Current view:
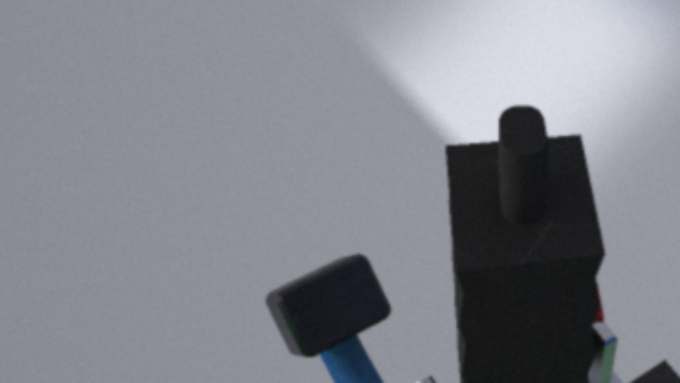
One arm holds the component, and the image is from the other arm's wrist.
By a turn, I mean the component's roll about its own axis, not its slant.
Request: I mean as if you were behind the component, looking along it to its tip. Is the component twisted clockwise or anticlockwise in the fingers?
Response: anticlockwise
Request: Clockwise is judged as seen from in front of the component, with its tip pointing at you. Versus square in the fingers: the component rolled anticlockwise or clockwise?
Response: clockwise
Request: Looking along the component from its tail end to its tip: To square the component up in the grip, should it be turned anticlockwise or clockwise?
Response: clockwise
